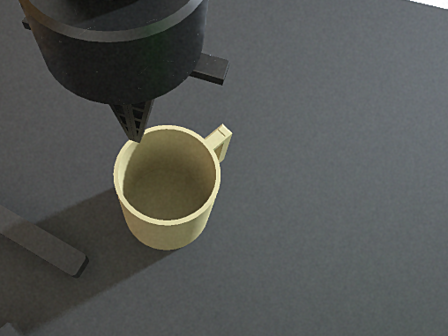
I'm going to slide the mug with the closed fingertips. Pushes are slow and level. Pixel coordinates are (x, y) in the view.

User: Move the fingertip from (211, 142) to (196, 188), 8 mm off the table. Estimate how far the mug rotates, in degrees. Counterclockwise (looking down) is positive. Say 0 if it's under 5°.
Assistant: -24
